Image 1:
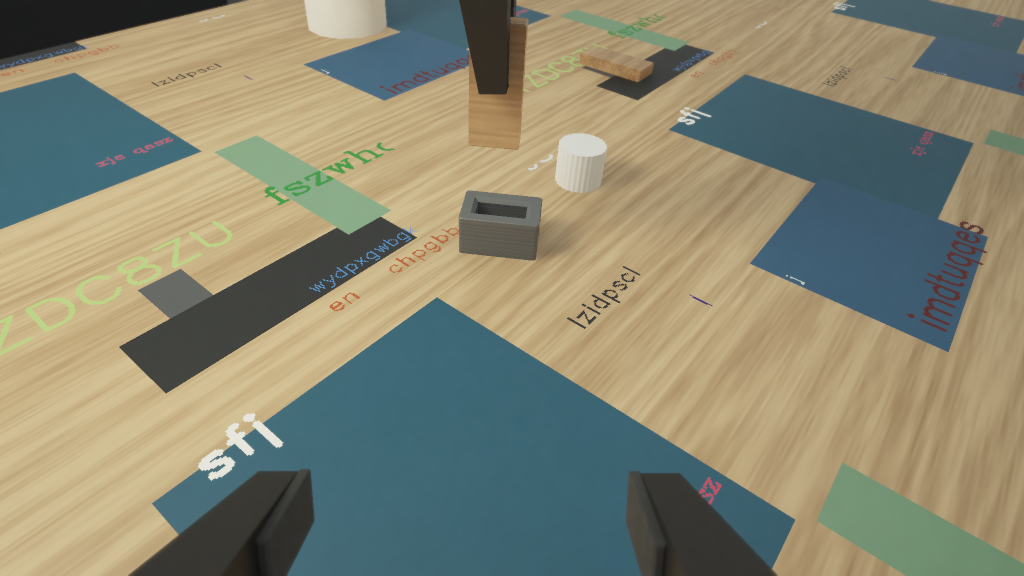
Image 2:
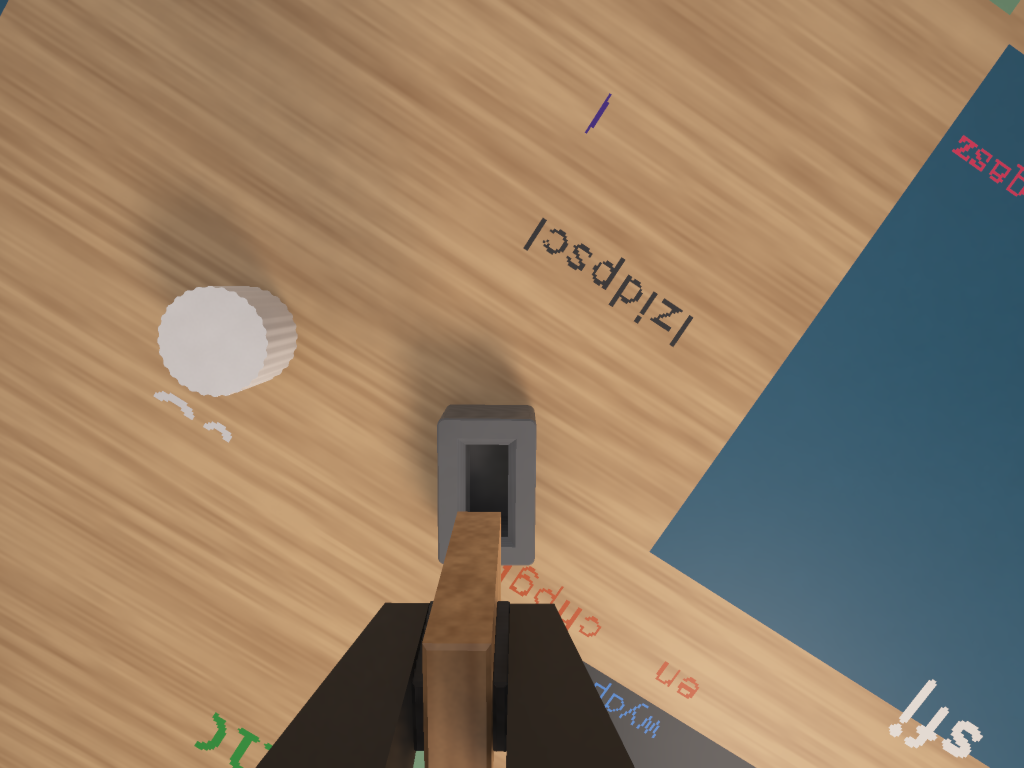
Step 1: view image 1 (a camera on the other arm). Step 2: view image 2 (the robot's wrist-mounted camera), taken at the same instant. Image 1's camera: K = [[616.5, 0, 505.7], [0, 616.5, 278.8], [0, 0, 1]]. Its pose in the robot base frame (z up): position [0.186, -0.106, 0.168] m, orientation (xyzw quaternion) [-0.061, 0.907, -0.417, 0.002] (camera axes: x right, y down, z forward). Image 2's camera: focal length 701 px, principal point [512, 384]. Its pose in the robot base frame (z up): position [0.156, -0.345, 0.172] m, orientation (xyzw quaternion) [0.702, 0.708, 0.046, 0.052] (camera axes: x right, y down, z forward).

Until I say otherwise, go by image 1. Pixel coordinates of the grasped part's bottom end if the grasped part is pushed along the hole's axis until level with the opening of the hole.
[492, 206]
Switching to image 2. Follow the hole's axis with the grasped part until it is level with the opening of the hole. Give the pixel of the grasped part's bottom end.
[486, 510]
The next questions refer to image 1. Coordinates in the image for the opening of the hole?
[501, 207]
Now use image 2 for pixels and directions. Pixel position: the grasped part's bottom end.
[479, 563]
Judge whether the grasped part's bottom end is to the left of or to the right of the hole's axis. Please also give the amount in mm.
Right, 0.7 mm
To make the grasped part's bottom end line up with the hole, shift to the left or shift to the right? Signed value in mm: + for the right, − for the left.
-0.7
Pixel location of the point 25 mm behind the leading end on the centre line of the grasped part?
[471, 620]
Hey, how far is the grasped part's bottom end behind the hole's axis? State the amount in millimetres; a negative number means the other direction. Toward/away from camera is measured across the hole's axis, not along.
4.5
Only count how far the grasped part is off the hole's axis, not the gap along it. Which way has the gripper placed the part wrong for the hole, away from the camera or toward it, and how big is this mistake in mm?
Away from the camera, 4.5 mm.
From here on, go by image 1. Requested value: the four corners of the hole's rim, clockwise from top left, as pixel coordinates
[478, 198], [527, 203], [525, 216], [475, 211]
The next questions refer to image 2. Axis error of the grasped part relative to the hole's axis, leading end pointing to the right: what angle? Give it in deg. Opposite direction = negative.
0
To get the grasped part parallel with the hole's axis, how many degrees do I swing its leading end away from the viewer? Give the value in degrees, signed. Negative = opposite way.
0
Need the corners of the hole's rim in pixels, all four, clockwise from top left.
[464, 446], [508, 446], [507, 539], [465, 539]
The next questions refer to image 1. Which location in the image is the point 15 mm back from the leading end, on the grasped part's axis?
[495, 112]
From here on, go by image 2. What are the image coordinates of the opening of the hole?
[486, 493]
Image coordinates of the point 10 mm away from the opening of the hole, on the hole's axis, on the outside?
[484, 505]
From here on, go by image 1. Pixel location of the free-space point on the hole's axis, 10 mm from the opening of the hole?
[502, 189]
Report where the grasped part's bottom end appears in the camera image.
[494, 143]
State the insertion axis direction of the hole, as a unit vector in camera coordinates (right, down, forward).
[-0.05, 0.76, 0.65]
